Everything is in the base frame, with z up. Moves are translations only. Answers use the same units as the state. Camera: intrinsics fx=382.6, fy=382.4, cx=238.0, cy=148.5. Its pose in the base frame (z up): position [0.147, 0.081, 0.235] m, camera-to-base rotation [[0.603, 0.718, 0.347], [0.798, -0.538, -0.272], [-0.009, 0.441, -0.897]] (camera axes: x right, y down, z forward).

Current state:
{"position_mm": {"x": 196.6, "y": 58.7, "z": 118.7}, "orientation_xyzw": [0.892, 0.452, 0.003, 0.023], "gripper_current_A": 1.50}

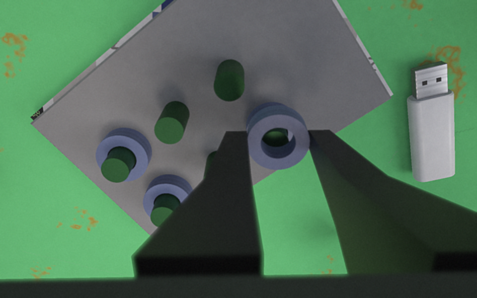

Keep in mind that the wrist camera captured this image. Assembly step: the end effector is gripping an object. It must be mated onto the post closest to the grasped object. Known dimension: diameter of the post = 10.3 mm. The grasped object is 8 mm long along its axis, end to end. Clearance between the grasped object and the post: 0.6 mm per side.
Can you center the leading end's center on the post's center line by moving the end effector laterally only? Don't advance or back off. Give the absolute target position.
{"x": 201.1, "y": 55.1, "z": 118.7}
